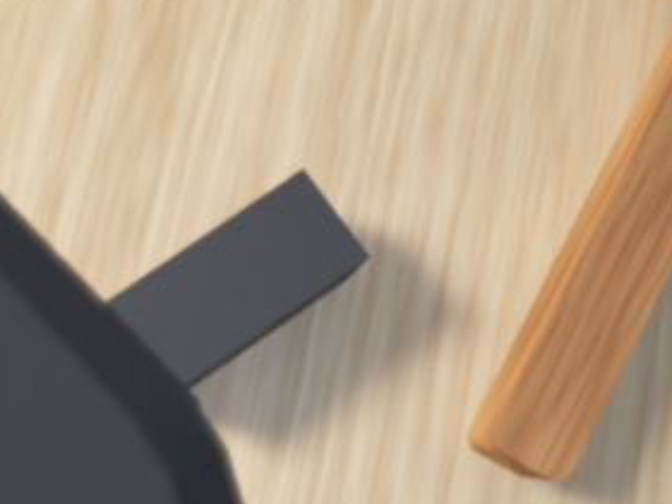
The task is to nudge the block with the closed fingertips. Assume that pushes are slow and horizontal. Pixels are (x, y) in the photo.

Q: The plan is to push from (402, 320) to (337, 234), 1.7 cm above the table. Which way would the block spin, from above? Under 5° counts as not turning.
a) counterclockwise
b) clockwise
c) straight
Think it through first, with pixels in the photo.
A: In the photo, it goes mostly up.
The center of mass is at (230, 292). Projected to the push's height, it's at (231, 288).
The push's line passes right of the center of mass.
Pushing up, right of the center of mass, turns it counterclockwise.
Answer: a
